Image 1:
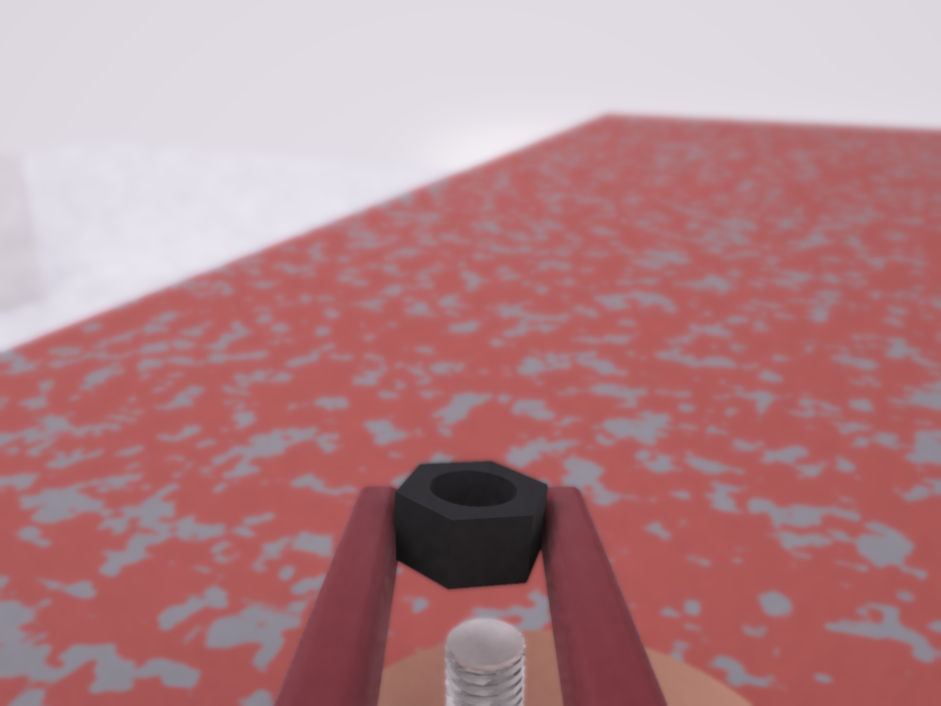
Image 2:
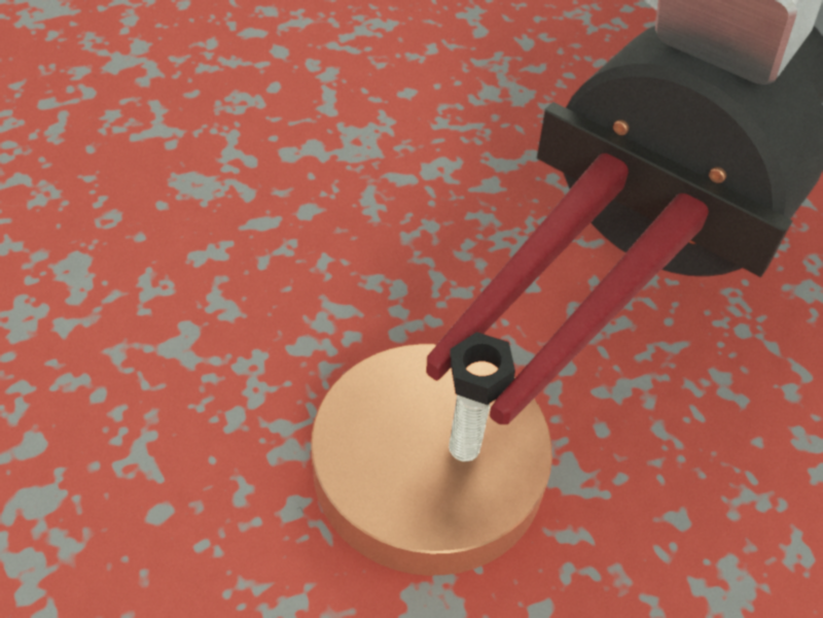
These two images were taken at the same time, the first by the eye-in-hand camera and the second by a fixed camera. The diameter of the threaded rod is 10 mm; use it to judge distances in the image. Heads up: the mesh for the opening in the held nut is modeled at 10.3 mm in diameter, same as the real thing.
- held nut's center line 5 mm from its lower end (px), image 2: (482, 366)
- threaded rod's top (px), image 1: (485, 640)
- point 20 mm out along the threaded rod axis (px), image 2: (482, 351)
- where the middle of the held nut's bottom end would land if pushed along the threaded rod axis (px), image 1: (468, 633)
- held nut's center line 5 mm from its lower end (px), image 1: (471, 515)
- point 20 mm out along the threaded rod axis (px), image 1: (486, 495)

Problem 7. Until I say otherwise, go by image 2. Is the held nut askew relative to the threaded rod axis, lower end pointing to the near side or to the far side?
far side
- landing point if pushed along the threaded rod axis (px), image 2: (477, 401)
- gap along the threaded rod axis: 11.3 mm
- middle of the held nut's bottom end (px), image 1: (468, 554)
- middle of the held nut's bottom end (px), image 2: (481, 377)

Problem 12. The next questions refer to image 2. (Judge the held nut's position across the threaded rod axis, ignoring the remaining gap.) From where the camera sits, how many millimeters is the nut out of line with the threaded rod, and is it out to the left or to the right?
1.2 mm, to the right

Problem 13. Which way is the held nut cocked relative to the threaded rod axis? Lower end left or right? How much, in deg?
6 degrees right

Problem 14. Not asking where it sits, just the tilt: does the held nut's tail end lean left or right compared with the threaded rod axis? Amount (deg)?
6 degrees left

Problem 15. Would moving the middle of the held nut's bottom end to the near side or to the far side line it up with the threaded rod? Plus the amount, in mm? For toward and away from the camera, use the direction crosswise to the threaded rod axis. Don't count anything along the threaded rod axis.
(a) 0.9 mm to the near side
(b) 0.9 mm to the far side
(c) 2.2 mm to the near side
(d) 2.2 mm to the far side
d

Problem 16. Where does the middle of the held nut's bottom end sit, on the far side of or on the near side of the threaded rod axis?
near side
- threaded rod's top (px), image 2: (474, 394)
